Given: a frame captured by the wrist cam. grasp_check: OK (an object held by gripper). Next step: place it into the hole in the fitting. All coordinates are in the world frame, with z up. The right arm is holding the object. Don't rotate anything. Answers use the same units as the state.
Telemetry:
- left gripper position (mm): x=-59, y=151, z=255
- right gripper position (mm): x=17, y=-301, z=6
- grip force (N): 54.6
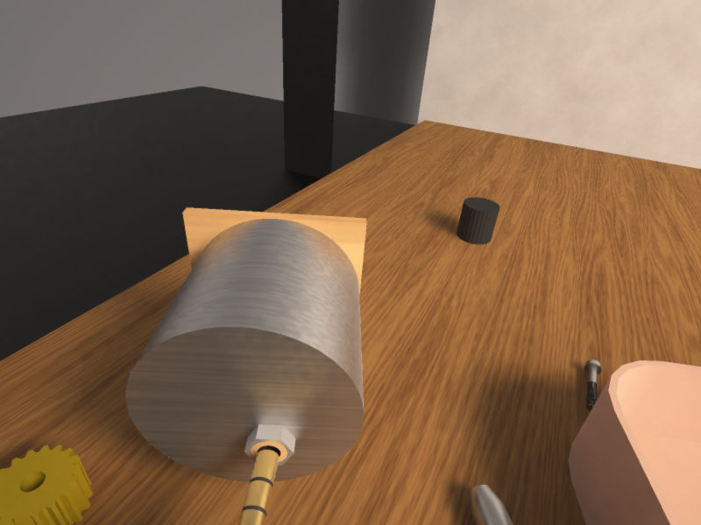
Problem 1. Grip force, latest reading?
54.6 N

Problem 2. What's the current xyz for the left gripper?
x=-59, y=151, z=255

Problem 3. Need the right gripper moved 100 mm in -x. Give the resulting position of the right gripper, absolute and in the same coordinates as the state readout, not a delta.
x=-83, y=-301, z=6
